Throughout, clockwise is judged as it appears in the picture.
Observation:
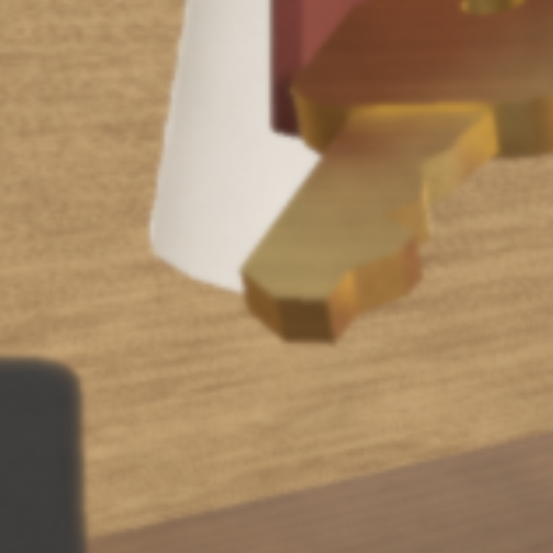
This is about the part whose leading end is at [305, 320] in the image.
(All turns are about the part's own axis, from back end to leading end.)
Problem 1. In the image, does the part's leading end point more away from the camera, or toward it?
toward
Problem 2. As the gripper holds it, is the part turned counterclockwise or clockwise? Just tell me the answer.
counterclockwise
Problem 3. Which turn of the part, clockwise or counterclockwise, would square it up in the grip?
clockwise
